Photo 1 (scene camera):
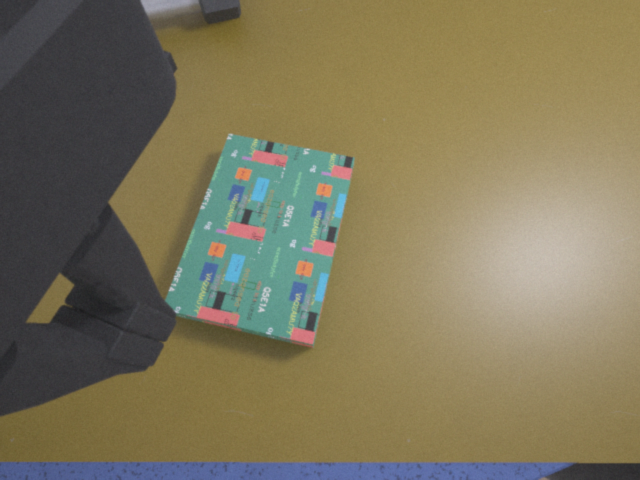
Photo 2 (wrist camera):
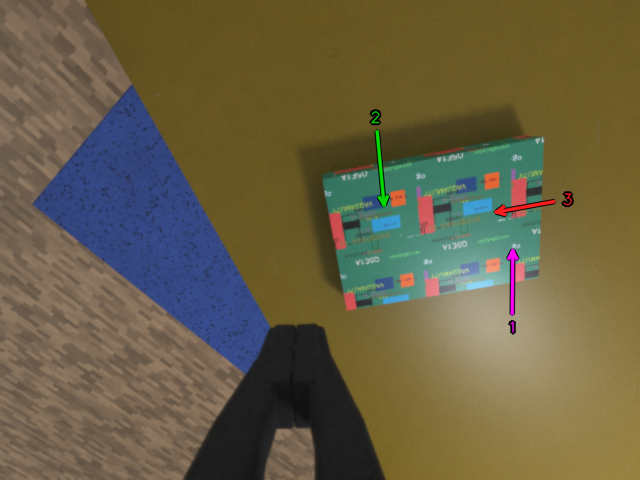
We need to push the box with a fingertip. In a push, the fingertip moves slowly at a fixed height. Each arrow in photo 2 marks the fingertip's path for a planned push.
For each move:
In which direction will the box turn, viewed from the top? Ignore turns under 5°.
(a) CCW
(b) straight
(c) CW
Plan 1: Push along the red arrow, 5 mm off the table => b
